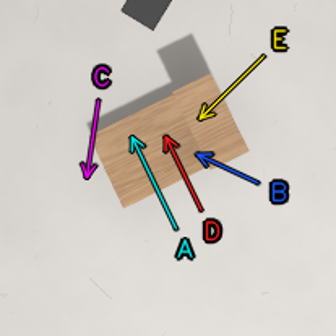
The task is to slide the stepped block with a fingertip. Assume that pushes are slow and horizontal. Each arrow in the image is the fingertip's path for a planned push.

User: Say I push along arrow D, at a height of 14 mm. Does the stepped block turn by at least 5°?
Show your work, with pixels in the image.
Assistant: The push goes from (201, 210) to (165, 136).
In the image, it goes mostly up.
The center of mass is at (185, 132).
The push's line passes left of the center of mass.
Pushing up, left of the center of mass, turns it clockwise.
Answer: Yes
